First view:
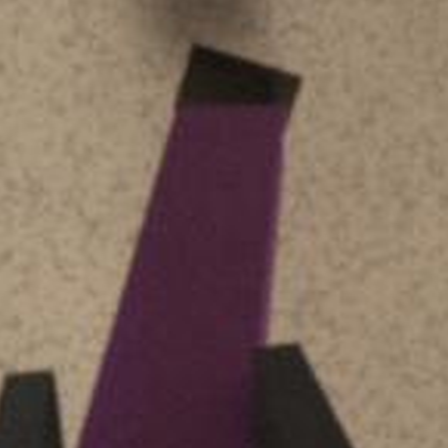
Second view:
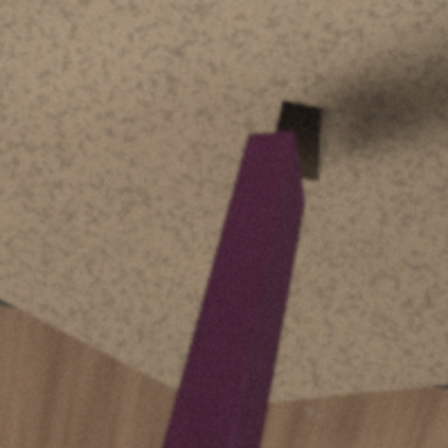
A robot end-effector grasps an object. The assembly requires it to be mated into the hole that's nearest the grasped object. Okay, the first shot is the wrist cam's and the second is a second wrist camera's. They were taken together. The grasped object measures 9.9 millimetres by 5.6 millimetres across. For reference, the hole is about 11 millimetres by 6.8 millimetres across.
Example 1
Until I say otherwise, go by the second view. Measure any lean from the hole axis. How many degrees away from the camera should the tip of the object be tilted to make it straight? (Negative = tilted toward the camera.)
-3.6°

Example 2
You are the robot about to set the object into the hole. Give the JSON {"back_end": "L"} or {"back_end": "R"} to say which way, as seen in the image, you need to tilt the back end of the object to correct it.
{"back_end": "R"}

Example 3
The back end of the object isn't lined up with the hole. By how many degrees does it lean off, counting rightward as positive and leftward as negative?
-4.4°

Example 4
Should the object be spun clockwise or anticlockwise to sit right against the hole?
clockwise

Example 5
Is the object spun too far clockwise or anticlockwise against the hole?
anticlockwise

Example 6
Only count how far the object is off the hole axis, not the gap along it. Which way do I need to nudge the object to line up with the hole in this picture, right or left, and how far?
Right, 3 mm
